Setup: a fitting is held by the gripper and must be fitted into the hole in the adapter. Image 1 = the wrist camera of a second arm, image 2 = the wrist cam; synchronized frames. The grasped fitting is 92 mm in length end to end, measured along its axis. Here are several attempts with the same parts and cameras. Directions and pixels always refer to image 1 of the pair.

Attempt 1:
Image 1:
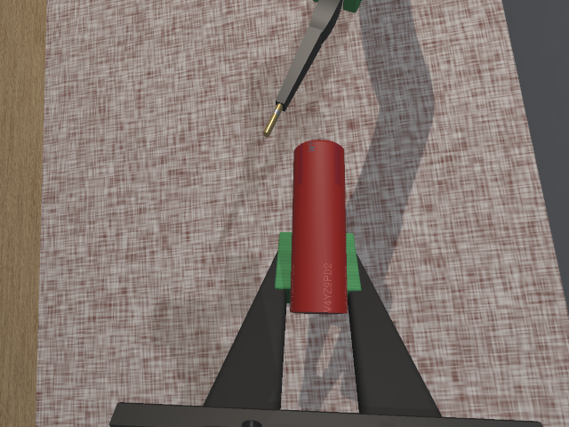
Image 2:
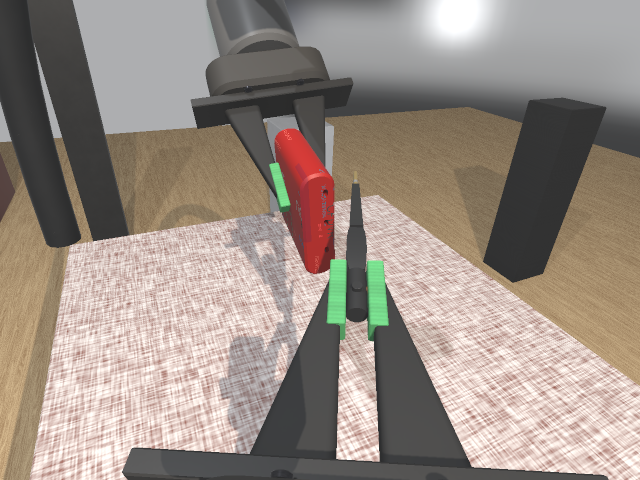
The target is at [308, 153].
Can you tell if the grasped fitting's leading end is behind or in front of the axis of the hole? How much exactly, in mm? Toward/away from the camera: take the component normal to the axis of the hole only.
In front, 9 mm
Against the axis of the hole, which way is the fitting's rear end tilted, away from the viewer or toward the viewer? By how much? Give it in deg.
0°
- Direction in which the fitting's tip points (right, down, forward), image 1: [-0.40, 0.88, -0.25]

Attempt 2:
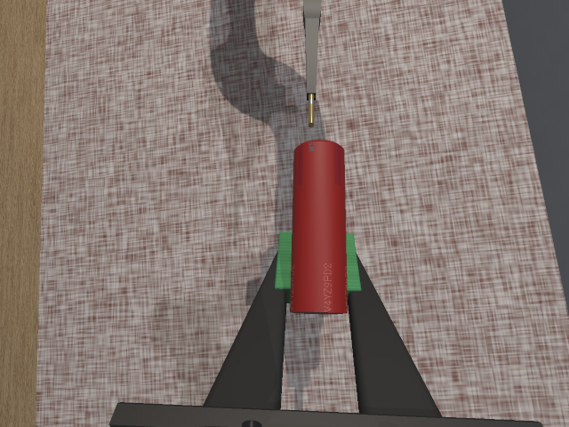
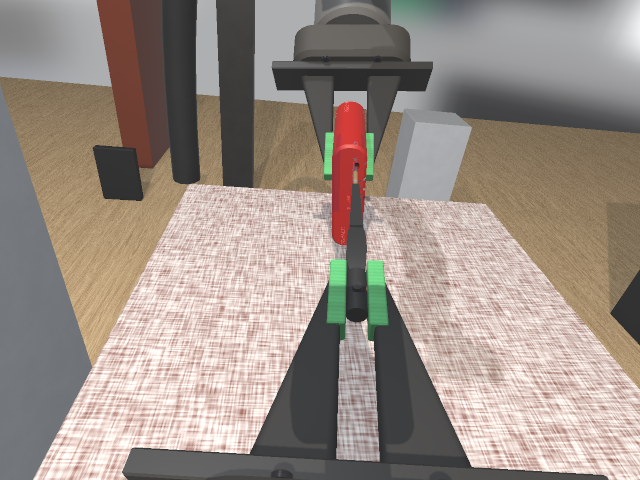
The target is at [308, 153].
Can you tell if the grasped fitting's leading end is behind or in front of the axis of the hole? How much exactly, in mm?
In front, 2 mm
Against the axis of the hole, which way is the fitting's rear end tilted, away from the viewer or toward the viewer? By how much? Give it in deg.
0°
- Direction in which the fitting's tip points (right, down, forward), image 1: [-0.03, 0.96, -0.28]

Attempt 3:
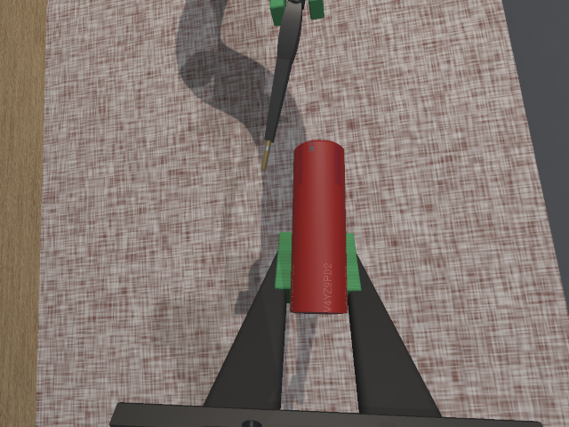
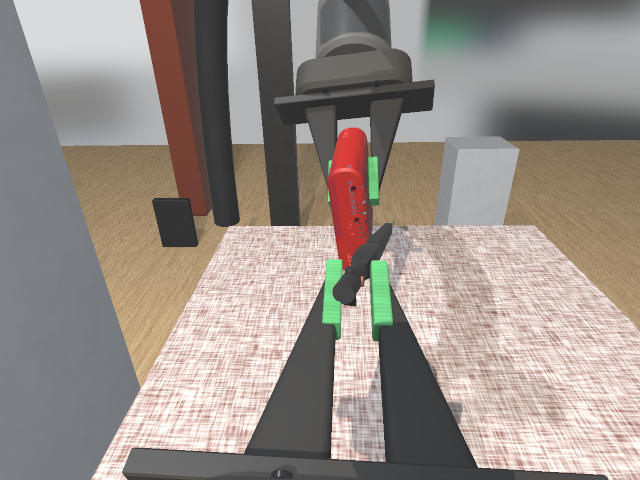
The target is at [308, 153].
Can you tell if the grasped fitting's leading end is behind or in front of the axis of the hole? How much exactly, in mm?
Behind, 21 mm
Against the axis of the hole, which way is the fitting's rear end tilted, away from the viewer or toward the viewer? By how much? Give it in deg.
Toward, 19°
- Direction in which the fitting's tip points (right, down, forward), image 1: [-0.20, 0.98, 0.04]

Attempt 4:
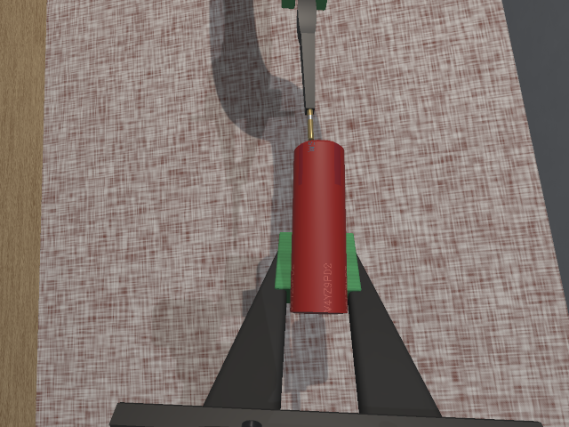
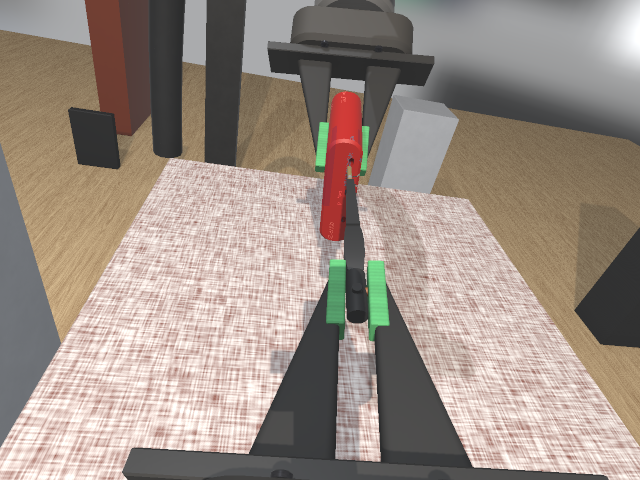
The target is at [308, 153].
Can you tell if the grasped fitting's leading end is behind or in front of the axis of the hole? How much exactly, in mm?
Behind, 1 mm
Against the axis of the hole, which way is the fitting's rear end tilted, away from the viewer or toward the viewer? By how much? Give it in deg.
0°
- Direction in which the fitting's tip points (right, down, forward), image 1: [0.01, 0.96, -0.28]

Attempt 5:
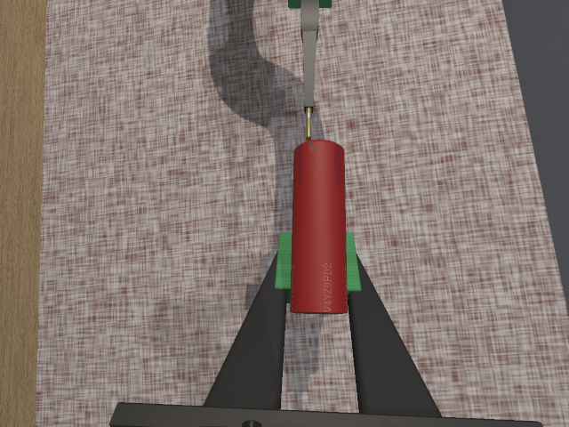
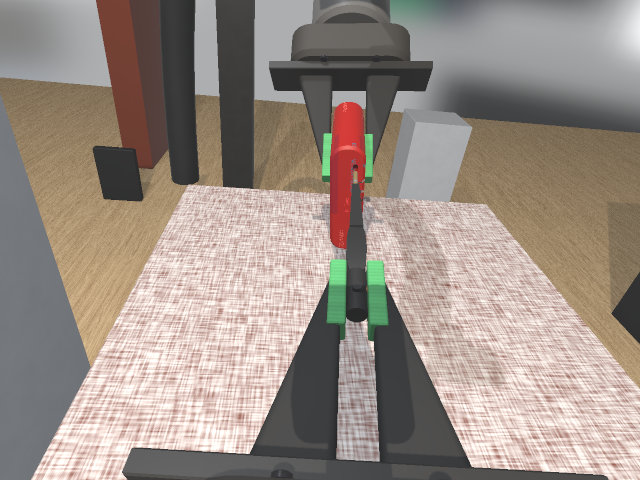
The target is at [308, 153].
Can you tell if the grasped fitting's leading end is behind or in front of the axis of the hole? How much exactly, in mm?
0 mm
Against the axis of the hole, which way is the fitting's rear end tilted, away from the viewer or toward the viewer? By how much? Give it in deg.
0°
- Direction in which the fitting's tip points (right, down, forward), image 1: [-0.03, 0.96, -0.28]

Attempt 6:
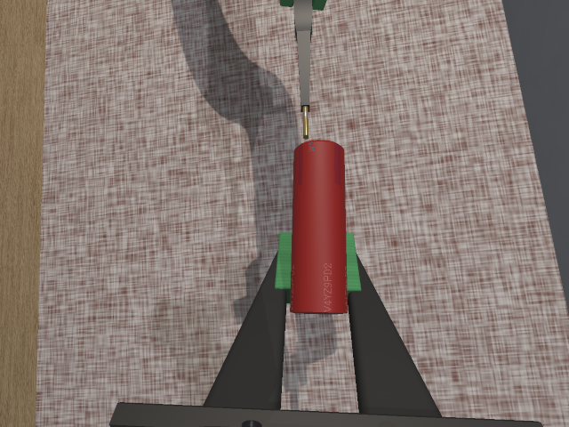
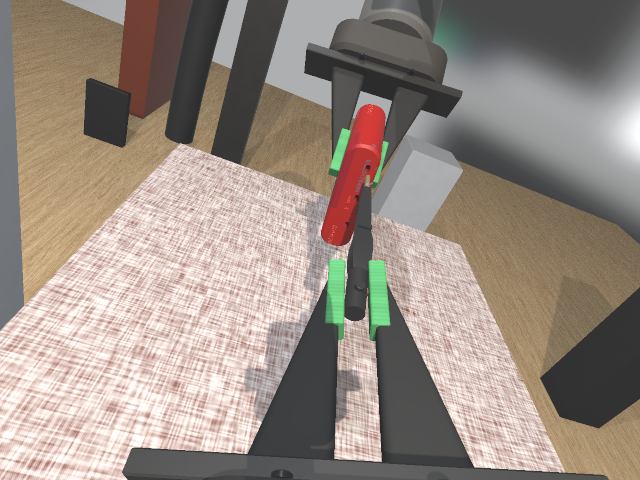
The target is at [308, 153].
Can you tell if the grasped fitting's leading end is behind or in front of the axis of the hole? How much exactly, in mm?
Behind, 1 mm
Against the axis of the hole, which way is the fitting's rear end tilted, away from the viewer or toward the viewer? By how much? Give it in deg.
0°
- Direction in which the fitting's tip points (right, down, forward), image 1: [0.00, 0.96, -0.28]
